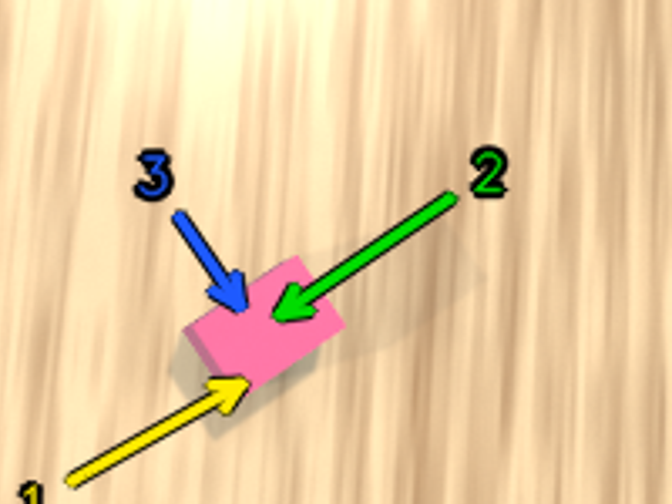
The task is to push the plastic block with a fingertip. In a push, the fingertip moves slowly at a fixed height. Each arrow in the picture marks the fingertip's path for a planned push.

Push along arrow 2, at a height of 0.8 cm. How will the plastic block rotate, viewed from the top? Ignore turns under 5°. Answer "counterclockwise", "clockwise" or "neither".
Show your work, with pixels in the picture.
The push goes from (450, 198) to (280, 314).
In the picture, it goes mostly left.
The center of mass is at (261, 327).
The push's line passes through the center of mass.
Pushing left, through the center of mass, slides it with almost no turn.
Answer: neither
